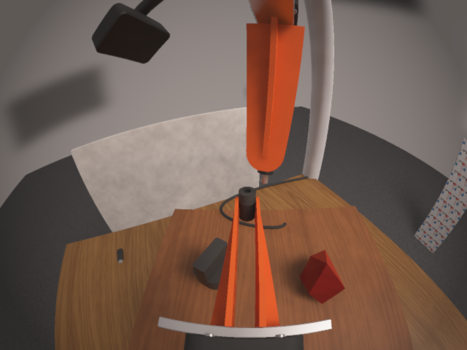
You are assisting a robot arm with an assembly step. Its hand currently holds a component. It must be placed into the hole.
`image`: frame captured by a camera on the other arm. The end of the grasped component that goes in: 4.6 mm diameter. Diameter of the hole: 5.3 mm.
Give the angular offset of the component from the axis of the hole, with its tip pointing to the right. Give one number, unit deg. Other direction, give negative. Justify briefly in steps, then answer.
Tip at [264, 182]
10 mm back along its center line: [265, 168]
If it were straight, that would be at [264, 169]
The difference has a component of 1.3 px to the right
At about 1.52 px/mm, that's 1.3 / 1.52 = 0.9 mm
Its back end leans asin(0.9 / 10) = 5° that way, so its tip points to the left
=> -5
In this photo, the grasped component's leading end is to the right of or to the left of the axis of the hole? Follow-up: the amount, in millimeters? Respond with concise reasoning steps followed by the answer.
Tip at [264, 182], hole at [247, 191]
Gap along the axis ≈ 9.1 mm
Pushed straight in, it lands at [263, 193]
Its miss has a component of 16.1 px to the right
Scale that way ≈ 1.41 px/mm
Offset = 16.1 / 1.41 = 11.4 mm
=> Right, 11.4 mm
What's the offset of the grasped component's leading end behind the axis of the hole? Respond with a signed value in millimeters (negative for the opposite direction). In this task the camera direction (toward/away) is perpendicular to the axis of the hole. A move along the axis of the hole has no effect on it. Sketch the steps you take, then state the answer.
Tip at [264, 182], hole at [247, 191]
Gap along the axis ≈ 9.1 mm
Pushed straight in, it lands at [263, 193]
Its miss has a component of 2.3 px toward the viewer
Scale that way ≈ 0.75 px/mm
Offset = 2.3 / 0.75 = 3.1 mm
=> -3.1
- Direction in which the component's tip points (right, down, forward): [-0.07, 0.93, 0.37]
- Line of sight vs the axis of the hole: 58°
